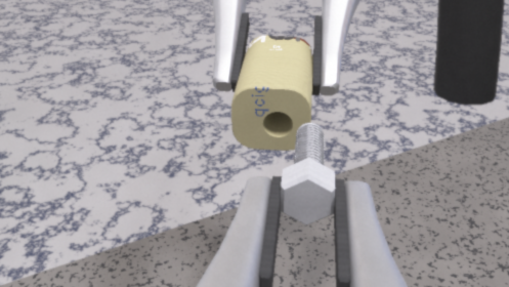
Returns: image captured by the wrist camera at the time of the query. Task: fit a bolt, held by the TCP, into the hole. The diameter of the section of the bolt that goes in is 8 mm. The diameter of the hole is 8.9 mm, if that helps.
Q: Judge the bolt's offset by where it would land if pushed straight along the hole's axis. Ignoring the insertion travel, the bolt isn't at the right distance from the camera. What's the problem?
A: It's too close to the camera.
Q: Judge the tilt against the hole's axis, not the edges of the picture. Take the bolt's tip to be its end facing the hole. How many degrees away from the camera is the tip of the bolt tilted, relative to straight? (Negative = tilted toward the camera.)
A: 4°
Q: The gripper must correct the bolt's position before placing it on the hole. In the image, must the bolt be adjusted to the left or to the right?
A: To the left
